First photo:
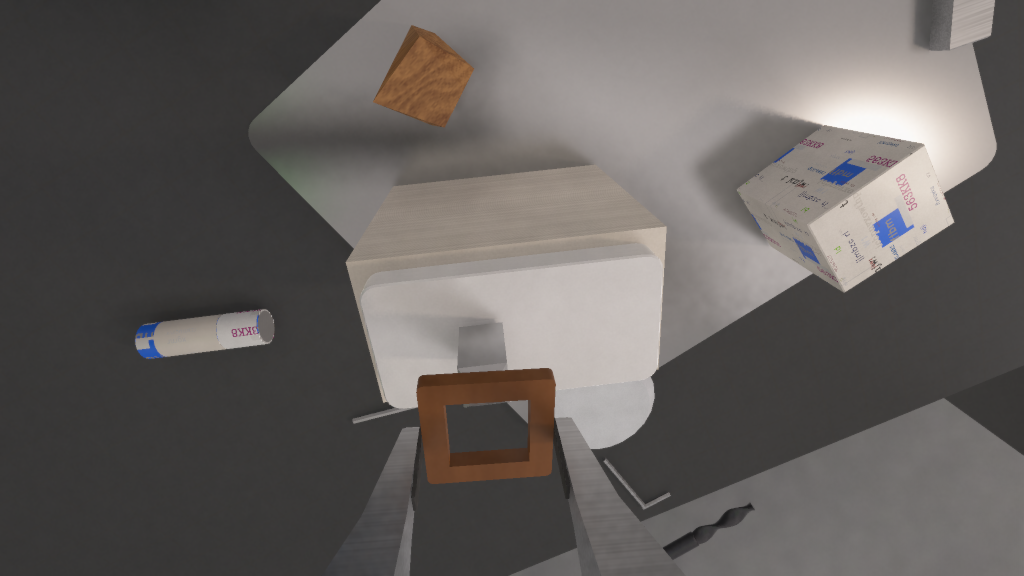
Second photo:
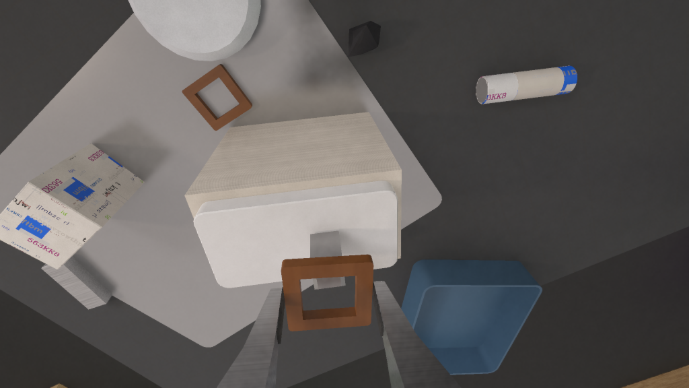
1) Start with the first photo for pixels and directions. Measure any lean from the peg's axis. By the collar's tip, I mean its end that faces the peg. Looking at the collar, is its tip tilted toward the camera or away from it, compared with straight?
toward
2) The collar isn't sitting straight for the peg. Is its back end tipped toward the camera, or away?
Away
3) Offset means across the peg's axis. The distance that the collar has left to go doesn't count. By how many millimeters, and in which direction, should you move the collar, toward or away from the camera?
3.7 mm toward the camera
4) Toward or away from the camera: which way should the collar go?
Toward the camera
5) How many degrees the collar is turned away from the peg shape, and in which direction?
4.6° clockwise
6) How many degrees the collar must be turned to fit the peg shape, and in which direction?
4.6° counterclockwise
